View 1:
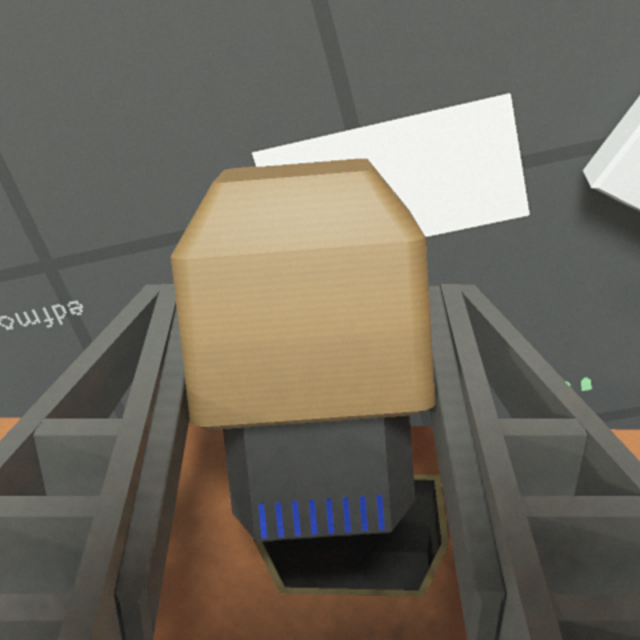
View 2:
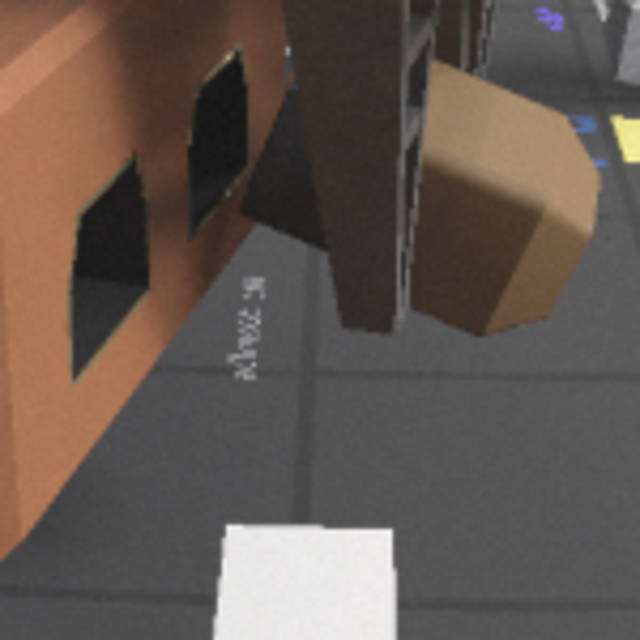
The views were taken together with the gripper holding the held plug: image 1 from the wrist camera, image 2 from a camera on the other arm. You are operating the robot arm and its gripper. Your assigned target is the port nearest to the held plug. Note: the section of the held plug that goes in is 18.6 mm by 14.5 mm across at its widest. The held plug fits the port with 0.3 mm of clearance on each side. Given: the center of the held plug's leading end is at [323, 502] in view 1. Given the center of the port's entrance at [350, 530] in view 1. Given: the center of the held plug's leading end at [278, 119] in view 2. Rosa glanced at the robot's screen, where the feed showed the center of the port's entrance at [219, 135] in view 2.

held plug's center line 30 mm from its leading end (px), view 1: [298, 215]
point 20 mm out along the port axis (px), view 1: [355, 386]
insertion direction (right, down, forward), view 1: [0.00, 0.85, 0.53]
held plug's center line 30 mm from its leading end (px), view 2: [536, 229]
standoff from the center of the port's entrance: 5.7 mm
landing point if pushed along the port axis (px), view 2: [228, 113]
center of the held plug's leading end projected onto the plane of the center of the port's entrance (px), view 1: [323, 539]

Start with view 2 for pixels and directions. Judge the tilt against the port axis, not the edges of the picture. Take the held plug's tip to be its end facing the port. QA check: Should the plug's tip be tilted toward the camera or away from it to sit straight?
The tip should be tilted 13° away from the camera.

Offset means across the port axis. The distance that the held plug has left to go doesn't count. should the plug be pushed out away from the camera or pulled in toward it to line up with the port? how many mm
pulled in toward the camera, 2.1 mm

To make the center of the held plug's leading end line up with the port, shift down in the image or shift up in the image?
down

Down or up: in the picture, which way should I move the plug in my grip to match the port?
down

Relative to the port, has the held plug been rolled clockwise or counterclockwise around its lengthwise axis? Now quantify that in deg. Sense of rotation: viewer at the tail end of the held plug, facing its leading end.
counterclockwise, 2°

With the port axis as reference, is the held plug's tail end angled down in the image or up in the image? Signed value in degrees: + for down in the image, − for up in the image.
+16
